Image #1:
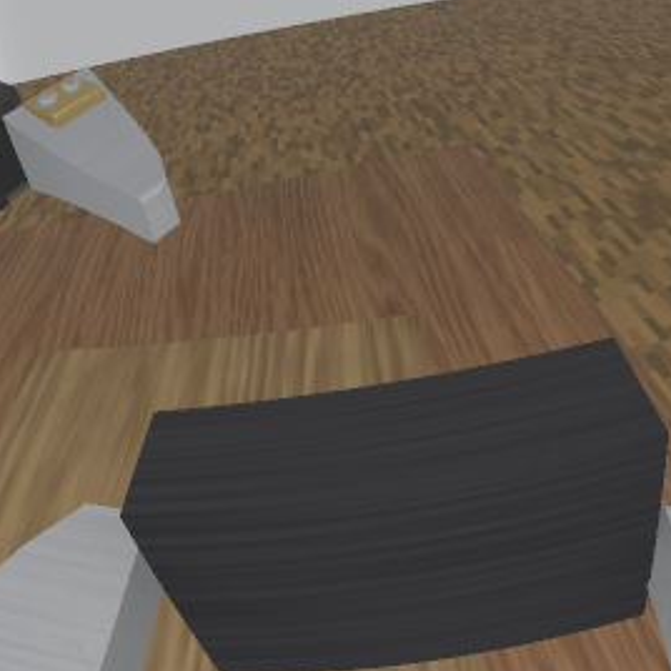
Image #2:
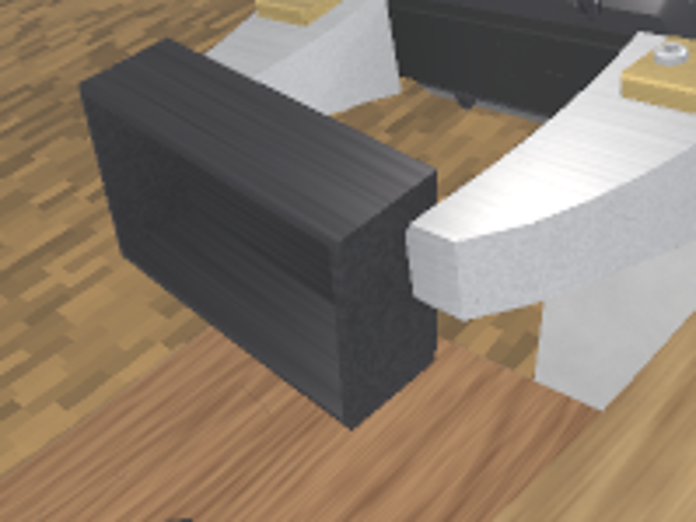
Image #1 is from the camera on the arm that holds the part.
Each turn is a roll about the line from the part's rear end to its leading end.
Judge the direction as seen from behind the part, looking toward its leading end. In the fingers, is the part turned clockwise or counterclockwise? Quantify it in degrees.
11° counterclockwise
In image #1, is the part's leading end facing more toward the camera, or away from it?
away
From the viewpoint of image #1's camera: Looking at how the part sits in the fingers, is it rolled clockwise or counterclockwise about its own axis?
counterclockwise
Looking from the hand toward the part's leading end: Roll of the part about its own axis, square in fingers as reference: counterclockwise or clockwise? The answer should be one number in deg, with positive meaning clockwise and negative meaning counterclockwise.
-11
